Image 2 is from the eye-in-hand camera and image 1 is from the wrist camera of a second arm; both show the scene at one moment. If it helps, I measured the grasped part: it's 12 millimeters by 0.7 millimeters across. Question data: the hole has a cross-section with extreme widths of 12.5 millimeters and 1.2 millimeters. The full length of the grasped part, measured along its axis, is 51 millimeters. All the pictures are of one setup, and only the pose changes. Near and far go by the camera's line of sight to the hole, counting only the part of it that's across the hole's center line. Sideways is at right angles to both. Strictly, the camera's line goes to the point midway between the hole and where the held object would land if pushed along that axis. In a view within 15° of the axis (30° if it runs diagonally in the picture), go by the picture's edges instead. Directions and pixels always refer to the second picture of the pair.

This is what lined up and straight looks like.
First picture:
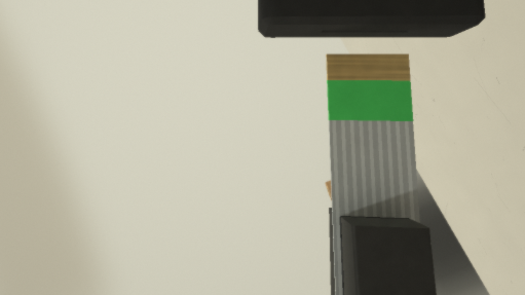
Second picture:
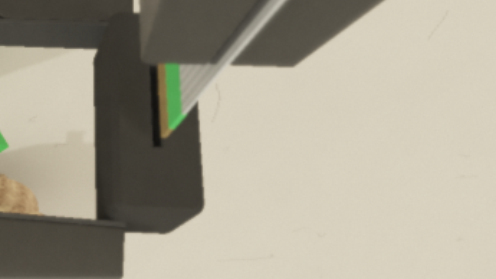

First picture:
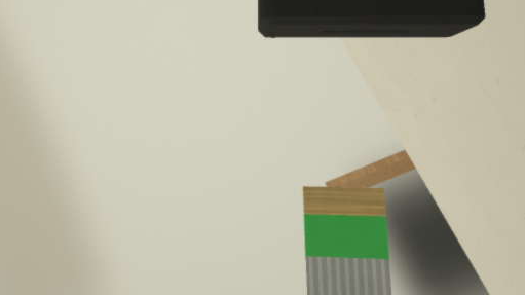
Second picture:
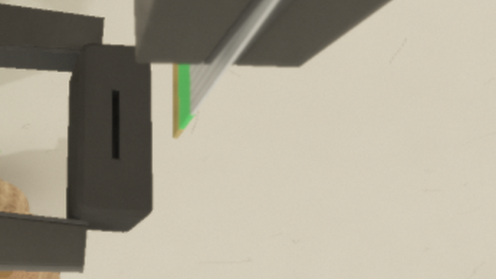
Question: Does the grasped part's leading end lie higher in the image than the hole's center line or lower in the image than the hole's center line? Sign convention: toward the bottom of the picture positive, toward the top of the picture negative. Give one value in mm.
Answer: 3.9
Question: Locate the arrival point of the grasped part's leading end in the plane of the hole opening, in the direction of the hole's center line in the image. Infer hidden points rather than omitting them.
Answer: (138,144)

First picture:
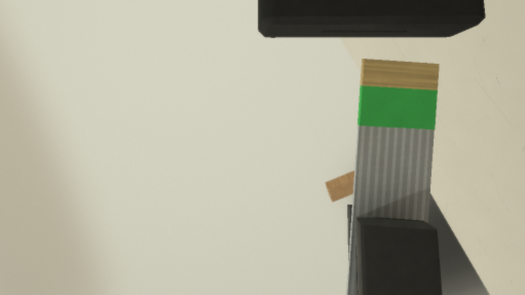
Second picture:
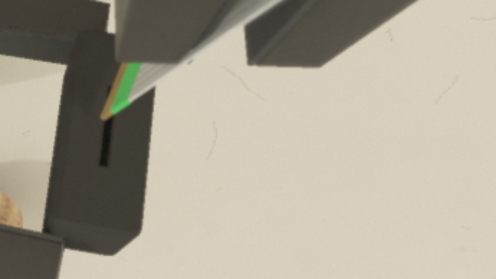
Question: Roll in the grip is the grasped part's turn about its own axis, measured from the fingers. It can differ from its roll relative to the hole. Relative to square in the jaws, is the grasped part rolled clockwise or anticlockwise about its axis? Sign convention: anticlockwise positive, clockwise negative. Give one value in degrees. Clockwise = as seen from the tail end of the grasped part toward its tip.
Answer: -21
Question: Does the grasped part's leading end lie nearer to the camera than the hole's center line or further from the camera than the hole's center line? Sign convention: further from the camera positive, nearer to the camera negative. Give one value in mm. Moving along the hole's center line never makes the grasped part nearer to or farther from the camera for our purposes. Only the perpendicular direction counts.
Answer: 4.6
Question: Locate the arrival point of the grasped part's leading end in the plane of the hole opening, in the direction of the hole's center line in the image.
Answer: (111,93)

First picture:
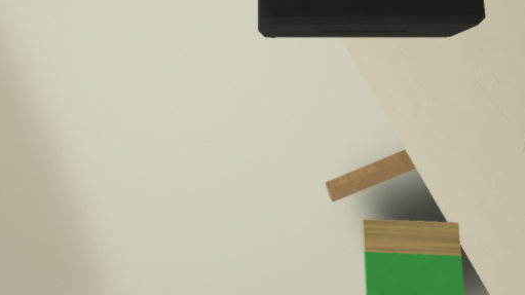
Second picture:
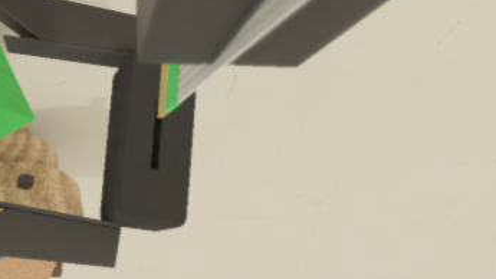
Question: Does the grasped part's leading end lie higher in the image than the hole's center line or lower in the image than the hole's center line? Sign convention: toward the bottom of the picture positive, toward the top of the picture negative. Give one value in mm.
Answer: -3.7
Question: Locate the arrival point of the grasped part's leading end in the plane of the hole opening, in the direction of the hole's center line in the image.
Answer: (127,113)
